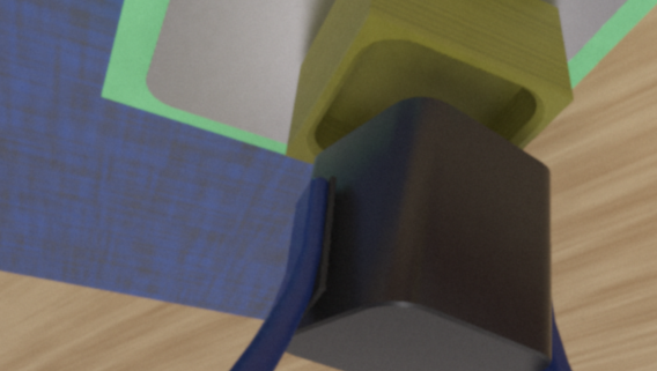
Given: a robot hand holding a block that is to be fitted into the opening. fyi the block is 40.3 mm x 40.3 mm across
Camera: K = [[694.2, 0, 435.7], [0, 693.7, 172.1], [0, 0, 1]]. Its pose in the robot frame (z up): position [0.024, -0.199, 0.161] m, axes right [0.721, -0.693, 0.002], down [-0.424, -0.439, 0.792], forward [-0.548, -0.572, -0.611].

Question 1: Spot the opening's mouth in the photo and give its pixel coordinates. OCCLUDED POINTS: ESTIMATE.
(422, 129)
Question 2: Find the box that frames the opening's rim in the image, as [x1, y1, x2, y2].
[303, 33, 552, 201]
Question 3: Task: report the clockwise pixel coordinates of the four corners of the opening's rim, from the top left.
(378, 33), (552, 104), (456, 201), (303, 152)
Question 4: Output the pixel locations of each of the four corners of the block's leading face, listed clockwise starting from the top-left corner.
(304, 163), (421, 86), (562, 174), (438, 229)
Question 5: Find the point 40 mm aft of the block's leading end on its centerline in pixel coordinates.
(411, 352)
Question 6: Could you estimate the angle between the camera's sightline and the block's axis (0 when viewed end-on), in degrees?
58 deg
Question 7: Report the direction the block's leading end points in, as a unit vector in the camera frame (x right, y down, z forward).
[0.09, -0.84, 0.53]
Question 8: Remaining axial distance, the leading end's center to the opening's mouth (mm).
12.3 mm
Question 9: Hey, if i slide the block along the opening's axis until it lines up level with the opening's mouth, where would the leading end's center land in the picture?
(431, 125)
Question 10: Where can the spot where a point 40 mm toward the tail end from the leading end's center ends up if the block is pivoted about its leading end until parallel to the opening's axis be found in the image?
(430, 345)
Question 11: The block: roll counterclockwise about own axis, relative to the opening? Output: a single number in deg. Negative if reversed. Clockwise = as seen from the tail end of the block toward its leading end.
-13
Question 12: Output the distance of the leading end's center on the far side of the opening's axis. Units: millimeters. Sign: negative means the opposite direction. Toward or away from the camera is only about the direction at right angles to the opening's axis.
-1.2
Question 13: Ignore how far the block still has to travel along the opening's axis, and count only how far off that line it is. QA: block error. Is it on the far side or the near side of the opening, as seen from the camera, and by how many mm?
Near side, 1.2 mm
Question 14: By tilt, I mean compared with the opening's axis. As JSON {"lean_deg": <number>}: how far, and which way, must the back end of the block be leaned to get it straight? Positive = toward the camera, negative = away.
{"lean_deg": 6}
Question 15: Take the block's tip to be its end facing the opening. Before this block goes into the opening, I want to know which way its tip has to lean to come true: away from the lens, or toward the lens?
Away from the lens
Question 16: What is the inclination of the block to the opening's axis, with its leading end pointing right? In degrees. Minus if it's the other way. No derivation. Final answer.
5
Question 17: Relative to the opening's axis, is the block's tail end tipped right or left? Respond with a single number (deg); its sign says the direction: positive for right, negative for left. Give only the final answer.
-5
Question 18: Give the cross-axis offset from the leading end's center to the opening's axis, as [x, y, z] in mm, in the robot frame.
[-2.2, 0.5, 0.0]
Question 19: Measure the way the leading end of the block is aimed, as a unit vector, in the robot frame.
[0.13, 0.01, -0.99]
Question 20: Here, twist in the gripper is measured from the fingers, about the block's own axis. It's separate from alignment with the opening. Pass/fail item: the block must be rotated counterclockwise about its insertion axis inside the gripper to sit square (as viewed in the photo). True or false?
True
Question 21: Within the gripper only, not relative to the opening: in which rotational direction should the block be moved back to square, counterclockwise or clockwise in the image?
Counterclockwise
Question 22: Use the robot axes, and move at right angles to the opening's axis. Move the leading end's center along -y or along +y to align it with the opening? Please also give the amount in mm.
+y, 0.5 mm
